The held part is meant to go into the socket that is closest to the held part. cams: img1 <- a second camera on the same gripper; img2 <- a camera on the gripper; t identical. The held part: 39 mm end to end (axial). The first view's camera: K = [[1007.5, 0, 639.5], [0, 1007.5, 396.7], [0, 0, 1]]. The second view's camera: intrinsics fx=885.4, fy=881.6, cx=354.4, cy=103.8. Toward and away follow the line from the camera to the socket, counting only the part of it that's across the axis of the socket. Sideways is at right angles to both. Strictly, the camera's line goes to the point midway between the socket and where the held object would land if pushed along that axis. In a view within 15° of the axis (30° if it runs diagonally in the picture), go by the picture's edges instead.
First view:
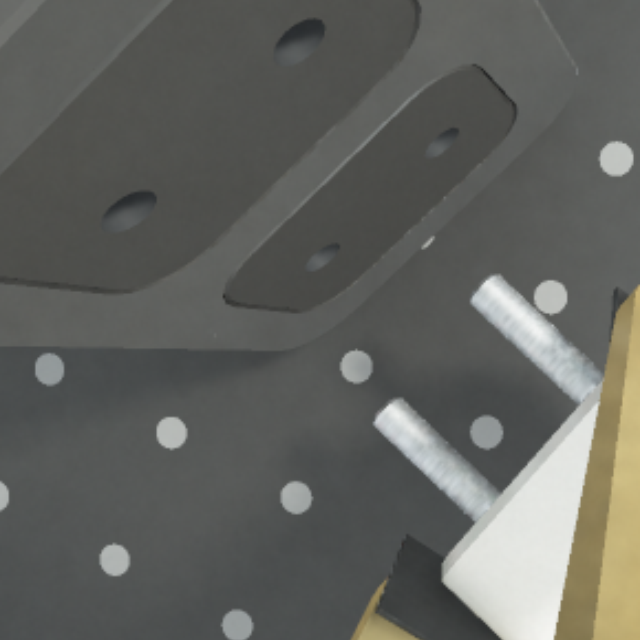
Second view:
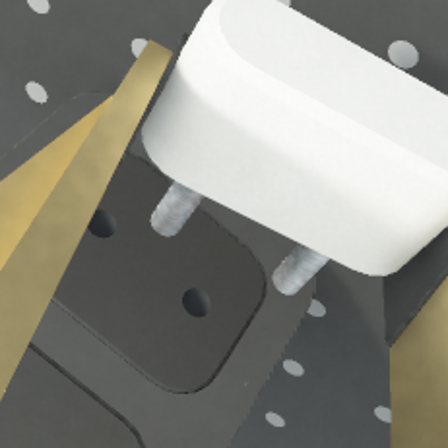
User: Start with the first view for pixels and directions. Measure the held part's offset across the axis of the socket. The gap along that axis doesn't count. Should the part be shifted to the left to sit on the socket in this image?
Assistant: No
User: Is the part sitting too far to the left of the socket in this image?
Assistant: Yes
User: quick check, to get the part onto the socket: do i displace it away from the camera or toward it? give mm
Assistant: away from the camera, 0.8 mm
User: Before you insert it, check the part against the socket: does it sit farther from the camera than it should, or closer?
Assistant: Closer
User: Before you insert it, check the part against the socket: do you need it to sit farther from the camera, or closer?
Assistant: Farther
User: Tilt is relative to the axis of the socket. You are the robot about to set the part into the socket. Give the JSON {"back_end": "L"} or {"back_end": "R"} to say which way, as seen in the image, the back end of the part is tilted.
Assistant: {"back_end": "R"}
